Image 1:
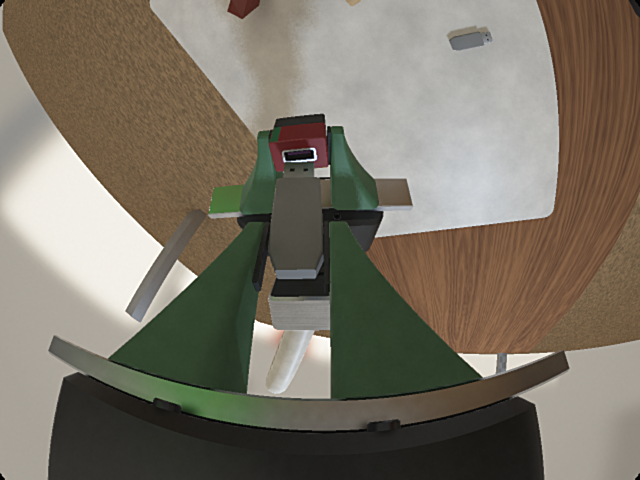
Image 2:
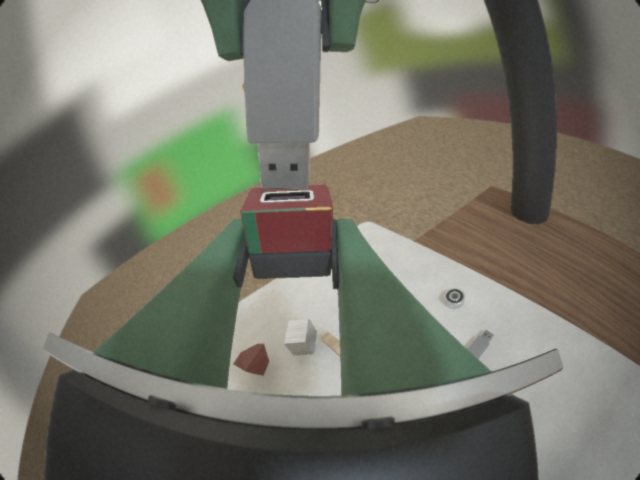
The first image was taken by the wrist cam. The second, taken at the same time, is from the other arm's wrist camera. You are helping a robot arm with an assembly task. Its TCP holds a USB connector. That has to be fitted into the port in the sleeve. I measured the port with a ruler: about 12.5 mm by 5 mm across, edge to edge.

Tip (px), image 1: (299, 165)
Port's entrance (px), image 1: (299, 155)
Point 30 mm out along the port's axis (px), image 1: (294, 207)
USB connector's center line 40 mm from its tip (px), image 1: (296, 246)
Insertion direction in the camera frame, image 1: [-0.01, -0.81, 0.58]
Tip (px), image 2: (285, 185)
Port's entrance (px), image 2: (287, 196)
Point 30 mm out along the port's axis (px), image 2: (281, 82)
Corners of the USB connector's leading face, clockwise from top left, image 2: (265, 182), (309, 183), (308, 189), (260, 188)
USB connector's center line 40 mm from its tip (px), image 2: (283, 25)
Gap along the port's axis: 4 mm
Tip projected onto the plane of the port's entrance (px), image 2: (286, 199)
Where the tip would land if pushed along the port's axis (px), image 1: (300, 160)
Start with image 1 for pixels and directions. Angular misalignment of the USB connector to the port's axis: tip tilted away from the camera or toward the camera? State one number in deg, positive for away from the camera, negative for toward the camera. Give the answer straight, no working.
+0.3
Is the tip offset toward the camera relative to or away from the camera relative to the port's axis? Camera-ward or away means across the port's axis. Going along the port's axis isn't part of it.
Away
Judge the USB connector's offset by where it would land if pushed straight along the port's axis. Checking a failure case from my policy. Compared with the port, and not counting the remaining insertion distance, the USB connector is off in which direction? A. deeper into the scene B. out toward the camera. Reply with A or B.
A
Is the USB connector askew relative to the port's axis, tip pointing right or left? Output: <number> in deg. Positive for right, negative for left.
-1.4
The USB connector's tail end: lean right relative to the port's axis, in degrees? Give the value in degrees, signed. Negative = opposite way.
+1.4
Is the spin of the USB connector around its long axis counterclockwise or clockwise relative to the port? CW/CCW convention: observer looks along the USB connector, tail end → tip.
Clockwise
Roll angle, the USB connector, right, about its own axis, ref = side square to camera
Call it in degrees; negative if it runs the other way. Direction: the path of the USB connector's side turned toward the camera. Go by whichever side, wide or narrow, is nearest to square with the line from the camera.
-4.4
